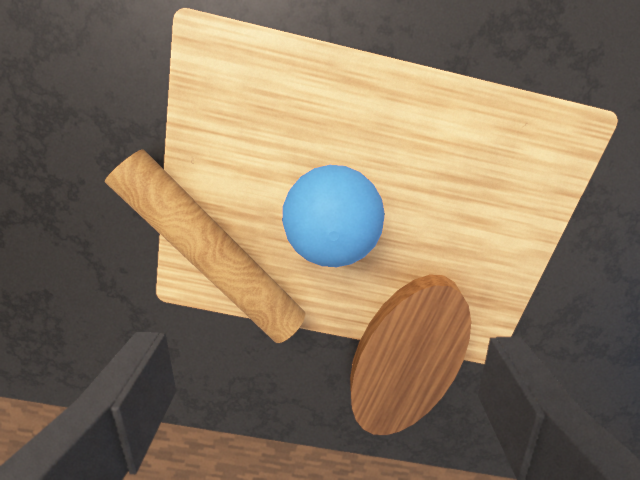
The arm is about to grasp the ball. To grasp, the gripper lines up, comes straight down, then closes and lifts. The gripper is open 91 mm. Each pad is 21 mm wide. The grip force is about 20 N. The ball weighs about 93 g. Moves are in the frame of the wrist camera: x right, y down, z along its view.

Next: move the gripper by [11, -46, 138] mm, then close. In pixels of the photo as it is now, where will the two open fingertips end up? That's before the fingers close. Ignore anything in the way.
[269, 225] and [410, 226]

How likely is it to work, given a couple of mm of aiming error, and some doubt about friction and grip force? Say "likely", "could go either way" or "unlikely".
likely
